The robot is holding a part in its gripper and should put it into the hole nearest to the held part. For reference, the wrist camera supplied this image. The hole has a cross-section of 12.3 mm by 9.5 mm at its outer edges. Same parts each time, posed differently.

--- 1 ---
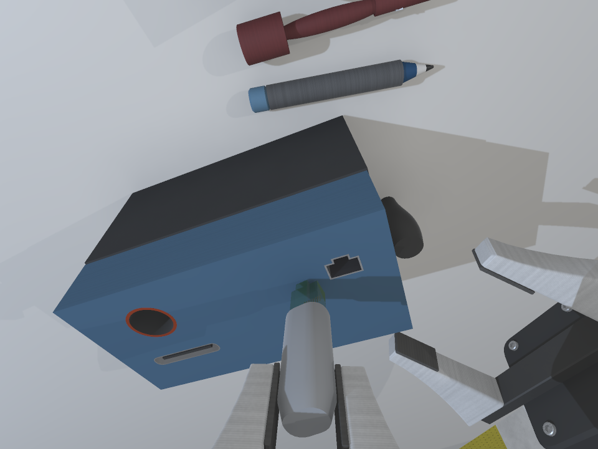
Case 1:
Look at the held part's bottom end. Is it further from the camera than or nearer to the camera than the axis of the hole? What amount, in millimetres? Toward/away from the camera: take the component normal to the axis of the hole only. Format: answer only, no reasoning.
further, 9 mm
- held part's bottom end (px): (308, 292)

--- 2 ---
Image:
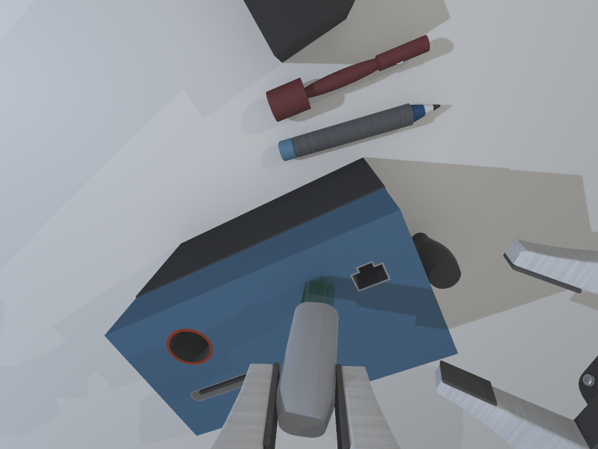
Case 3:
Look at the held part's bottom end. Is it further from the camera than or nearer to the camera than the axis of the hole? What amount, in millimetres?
further, 1 mm
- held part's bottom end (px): (320, 288)

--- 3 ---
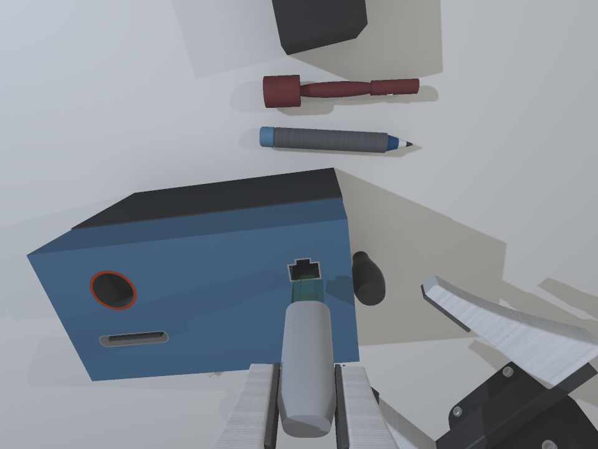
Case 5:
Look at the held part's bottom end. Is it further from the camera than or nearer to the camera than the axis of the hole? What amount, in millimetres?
further, 1 mm
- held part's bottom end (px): (308, 285)

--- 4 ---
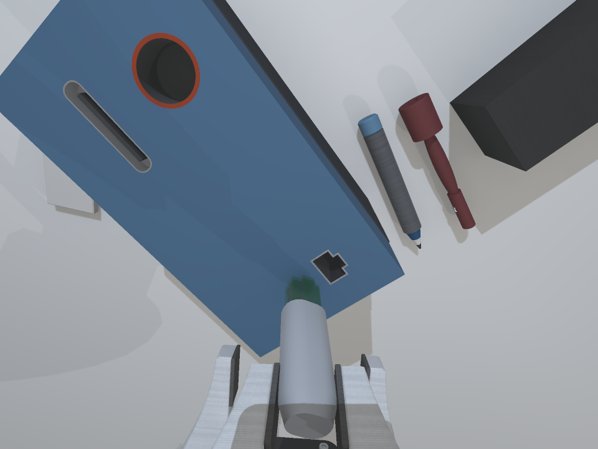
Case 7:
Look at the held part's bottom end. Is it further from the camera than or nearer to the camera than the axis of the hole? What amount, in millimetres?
further, 8 mm
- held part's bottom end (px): (302, 286)

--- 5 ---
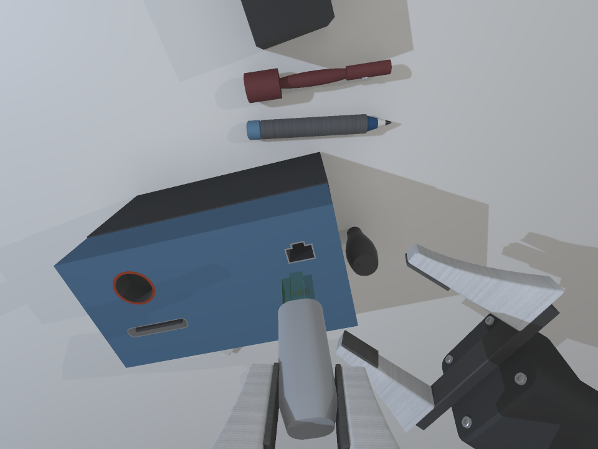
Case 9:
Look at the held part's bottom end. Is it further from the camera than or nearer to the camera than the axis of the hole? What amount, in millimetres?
nearer, 4 mm
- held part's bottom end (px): (298, 282)

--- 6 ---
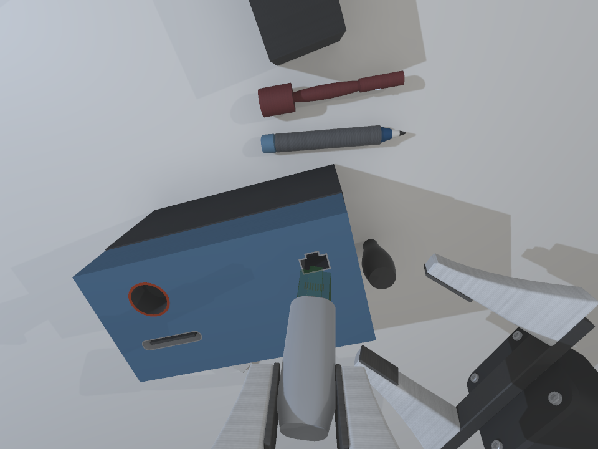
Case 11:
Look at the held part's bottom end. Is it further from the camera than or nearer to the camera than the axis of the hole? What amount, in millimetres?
nearer, 9 mm
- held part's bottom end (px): (315, 276)

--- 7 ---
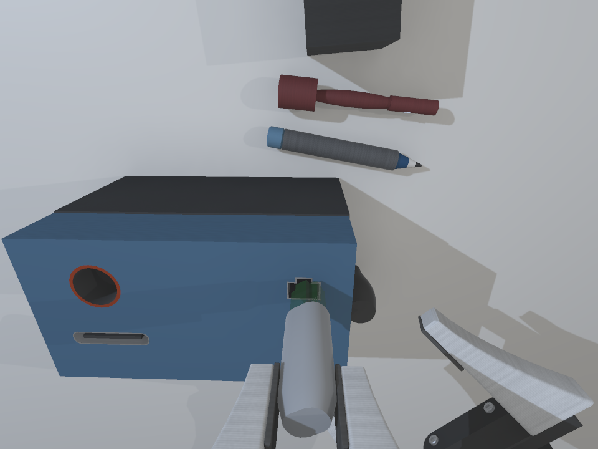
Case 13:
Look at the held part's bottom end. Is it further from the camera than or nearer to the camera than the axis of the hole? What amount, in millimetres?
0 mm
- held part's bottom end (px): (308, 291)

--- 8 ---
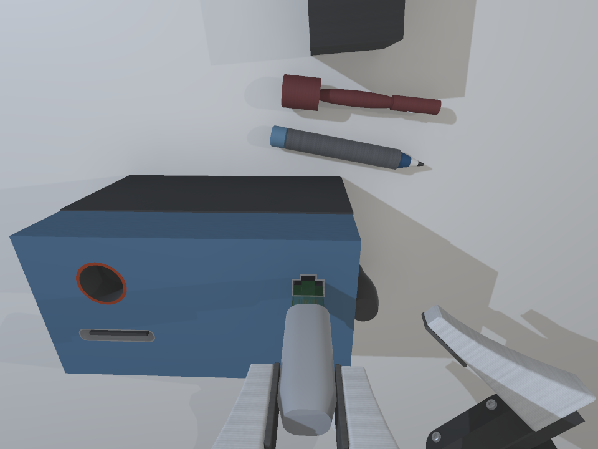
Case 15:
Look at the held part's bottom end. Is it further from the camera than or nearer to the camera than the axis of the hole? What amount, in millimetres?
0 mm
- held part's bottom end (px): (308, 292)
